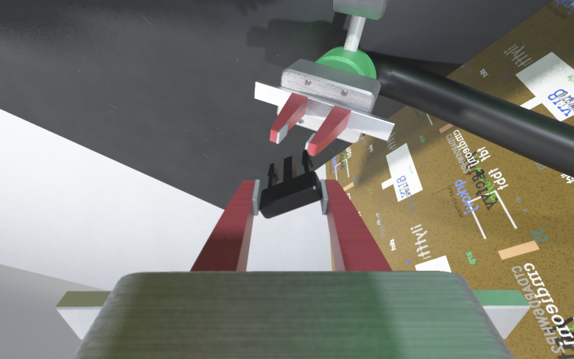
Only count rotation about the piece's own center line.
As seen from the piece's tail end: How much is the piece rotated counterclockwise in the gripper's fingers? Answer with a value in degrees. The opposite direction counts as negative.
25
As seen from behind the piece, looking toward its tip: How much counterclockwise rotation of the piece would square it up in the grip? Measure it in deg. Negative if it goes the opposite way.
-25
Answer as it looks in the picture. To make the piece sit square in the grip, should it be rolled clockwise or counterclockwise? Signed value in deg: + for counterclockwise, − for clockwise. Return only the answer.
-25
